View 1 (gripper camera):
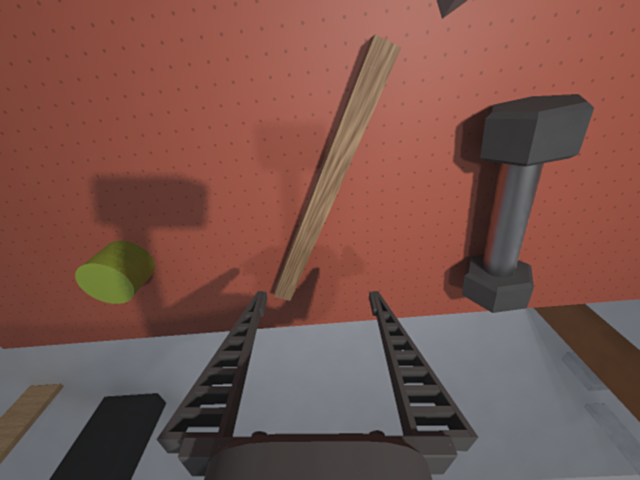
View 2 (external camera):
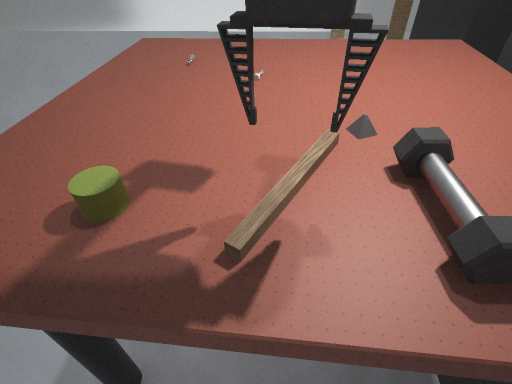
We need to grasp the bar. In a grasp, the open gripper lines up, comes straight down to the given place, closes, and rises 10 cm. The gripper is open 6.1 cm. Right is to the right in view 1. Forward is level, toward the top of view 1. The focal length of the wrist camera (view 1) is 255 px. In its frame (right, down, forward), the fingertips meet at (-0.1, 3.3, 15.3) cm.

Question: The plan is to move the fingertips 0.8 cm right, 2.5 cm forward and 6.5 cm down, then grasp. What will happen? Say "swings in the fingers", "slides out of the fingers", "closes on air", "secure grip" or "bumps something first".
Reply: closes on air

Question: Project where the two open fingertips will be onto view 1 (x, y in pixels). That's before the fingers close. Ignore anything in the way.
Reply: (288, 209) and (368, 209)

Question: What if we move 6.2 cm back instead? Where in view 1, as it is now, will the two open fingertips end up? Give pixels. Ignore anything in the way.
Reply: (276, 356) and (360, 355)

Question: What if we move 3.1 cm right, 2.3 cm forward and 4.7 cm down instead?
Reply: (318, 222) and (405, 222)

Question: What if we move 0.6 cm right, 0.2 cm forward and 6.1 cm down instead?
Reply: (287, 237) and (363, 237)

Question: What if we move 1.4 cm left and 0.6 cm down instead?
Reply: (246, 287) and (344, 287)

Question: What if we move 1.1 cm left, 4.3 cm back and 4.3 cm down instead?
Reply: (268, 295) and (341, 295)

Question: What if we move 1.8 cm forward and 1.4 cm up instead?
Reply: (258, 288) and (376, 287)

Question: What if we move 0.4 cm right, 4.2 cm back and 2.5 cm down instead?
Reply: (283, 310) and (362, 310)
